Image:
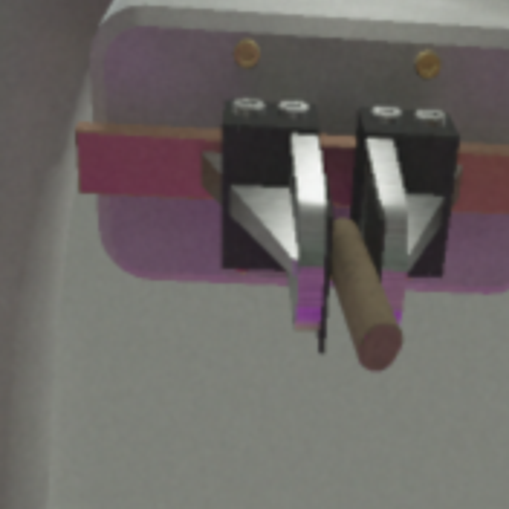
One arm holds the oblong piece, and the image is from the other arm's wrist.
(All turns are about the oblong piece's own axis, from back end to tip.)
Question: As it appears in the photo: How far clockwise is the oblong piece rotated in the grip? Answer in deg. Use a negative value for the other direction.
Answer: +22

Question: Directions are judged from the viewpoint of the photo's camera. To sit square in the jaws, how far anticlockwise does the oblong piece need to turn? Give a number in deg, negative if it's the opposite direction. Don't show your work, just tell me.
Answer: +22

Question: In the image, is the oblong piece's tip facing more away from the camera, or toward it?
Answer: Toward

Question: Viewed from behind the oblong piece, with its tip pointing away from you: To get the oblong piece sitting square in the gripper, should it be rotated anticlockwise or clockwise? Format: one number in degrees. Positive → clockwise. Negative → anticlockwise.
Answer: +22
